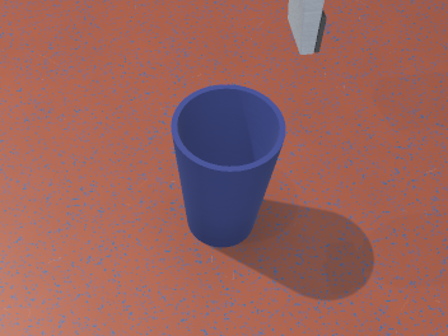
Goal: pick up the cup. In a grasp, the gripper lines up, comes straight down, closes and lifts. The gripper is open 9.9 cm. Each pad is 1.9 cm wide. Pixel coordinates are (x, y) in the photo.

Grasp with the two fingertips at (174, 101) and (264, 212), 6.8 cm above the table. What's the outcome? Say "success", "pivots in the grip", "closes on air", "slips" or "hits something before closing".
success
